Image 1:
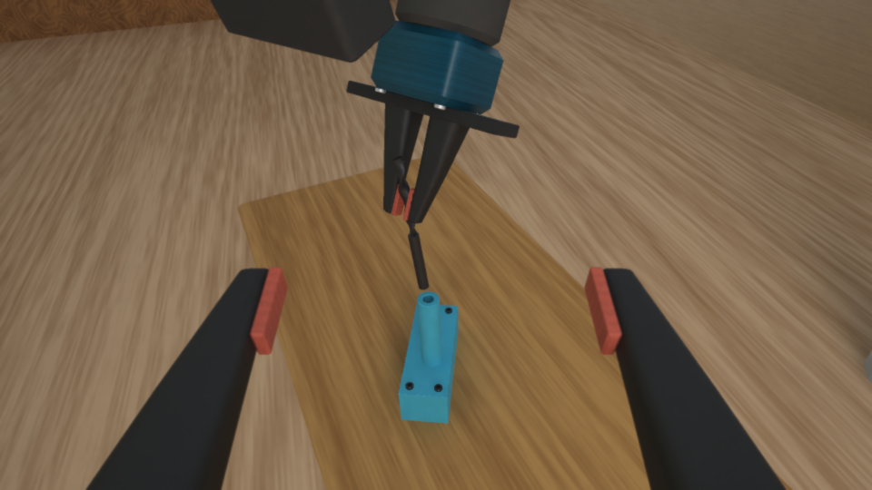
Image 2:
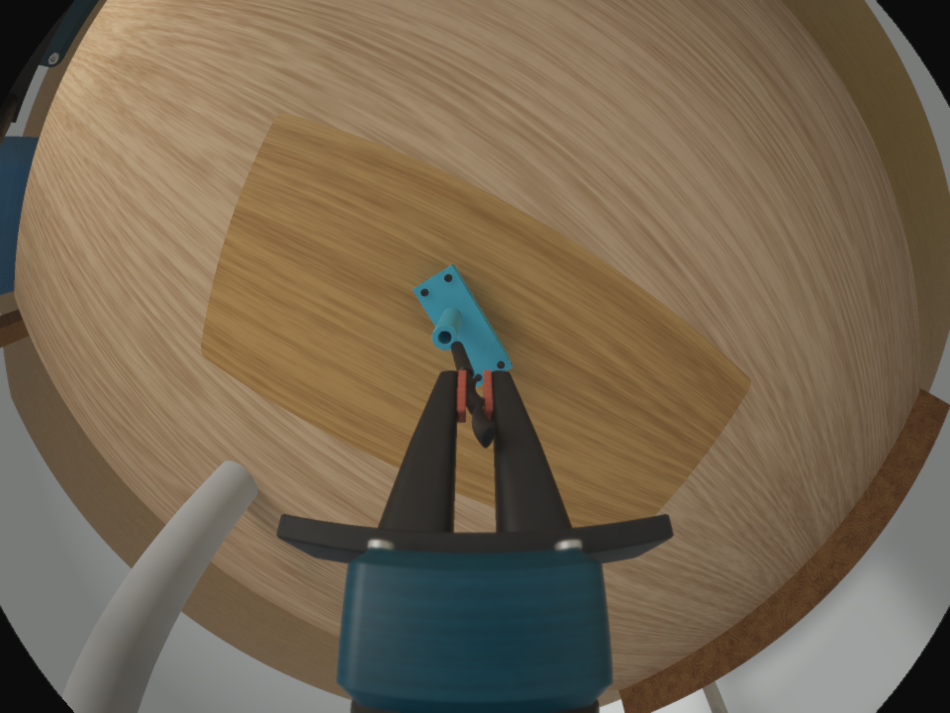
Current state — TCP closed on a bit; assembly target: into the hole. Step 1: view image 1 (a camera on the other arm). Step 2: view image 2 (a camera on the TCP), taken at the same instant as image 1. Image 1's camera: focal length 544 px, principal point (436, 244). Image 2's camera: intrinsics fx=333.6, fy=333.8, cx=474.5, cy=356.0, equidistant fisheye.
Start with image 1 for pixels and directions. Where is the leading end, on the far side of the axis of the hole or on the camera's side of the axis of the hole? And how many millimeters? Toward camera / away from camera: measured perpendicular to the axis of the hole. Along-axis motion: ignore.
6.3 mm to the far side

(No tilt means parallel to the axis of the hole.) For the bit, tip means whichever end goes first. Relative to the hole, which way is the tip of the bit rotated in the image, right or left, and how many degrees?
Right, 6 degrees

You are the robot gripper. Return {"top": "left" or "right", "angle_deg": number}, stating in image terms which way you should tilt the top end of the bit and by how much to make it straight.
{"top": "right", "angle_deg": 6}

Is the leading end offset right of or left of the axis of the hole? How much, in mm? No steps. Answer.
1.9 mm left

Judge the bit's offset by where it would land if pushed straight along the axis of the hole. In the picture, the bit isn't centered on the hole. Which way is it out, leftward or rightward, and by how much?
Leftward, 1.9 mm

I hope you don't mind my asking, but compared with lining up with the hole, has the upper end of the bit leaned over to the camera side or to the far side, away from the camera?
Far side

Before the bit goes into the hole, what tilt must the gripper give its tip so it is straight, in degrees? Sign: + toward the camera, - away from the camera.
-5°

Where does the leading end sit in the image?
(424, 287)

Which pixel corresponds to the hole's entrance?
(428, 298)

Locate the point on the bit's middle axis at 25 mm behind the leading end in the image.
(416, 249)

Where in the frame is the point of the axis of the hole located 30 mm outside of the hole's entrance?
(425, 255)

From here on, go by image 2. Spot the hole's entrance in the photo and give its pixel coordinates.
(444, 337)

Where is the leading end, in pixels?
(457, 347)

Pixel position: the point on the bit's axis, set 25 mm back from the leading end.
(463, 365)

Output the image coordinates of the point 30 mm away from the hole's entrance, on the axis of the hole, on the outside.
(437, 358)

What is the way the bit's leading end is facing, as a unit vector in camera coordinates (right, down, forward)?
[-0.14, -0.30, 0.94]

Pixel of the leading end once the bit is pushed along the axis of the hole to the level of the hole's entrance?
(457, 345)

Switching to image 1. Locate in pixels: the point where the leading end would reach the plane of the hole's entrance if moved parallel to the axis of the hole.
(424, 290)

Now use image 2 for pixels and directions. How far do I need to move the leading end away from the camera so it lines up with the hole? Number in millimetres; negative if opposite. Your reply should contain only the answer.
-2.0

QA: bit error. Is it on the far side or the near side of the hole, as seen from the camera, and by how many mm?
Far side, 2.0 mm
